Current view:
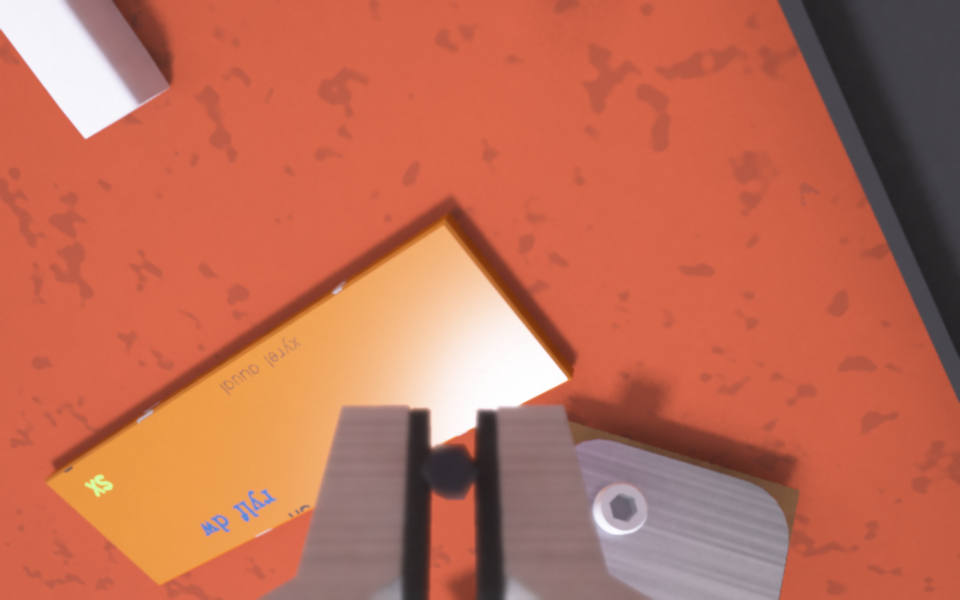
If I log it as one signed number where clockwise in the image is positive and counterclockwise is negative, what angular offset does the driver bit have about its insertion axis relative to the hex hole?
-17°
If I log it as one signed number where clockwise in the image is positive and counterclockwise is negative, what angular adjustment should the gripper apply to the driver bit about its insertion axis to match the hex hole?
17°
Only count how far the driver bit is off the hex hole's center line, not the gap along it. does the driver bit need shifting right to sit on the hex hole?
yes
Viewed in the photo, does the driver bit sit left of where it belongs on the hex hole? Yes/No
Yes
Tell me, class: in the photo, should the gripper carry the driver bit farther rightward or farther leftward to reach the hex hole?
It should carry it farther rightward.
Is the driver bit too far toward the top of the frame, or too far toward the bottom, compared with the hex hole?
Too far toward the top
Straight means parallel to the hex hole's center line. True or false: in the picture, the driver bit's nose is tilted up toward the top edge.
True
